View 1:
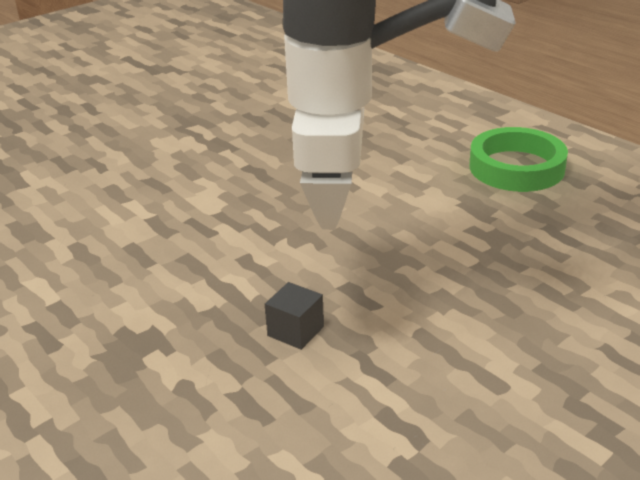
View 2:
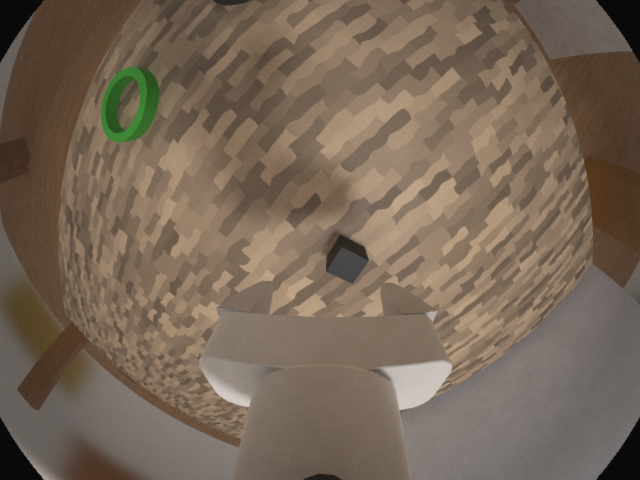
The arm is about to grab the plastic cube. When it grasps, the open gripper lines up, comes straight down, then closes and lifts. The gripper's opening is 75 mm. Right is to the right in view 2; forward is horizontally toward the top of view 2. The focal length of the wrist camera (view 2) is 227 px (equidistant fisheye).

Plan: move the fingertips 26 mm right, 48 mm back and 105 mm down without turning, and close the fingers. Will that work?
Yes.

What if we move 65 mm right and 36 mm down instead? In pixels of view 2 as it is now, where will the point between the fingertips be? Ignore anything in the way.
(403, 261)

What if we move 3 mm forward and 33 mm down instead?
(327, 259)

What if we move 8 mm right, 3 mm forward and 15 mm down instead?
(338, 272)

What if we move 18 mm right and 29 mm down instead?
(350, 265)
